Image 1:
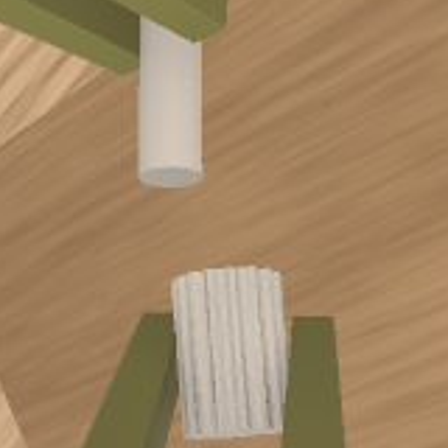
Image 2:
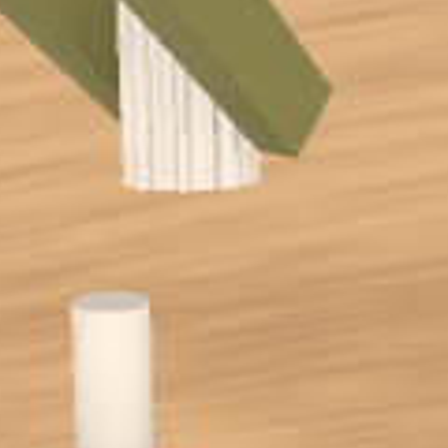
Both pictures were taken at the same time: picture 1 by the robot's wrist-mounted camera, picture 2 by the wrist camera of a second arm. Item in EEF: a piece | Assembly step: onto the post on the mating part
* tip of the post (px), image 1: (170, 177)
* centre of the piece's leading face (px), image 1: (226, 279)
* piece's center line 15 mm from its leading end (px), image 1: (234, 381)
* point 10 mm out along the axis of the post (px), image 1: (171, 251)
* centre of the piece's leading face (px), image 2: (191, 181)
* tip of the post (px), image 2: (110, 301)
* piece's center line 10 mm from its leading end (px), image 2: (189, 96)
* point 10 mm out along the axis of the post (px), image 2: (108, 209)
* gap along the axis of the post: 9.4 mm
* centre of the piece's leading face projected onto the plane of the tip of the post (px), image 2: (191, 259)
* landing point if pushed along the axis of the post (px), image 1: (224, 217)
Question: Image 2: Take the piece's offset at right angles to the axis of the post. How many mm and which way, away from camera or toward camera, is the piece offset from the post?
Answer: 18.0 mm away from the camera.
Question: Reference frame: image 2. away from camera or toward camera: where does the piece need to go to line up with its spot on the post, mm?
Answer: toward camera, 18.0 mm
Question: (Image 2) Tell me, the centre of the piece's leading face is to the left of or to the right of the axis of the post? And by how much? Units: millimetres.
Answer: 9.1 mm right
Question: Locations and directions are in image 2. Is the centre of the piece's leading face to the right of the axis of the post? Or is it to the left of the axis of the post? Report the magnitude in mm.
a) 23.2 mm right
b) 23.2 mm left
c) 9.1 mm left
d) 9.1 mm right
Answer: d
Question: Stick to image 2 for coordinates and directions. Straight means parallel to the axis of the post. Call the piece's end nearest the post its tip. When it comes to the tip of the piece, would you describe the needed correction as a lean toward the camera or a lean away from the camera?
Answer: Away
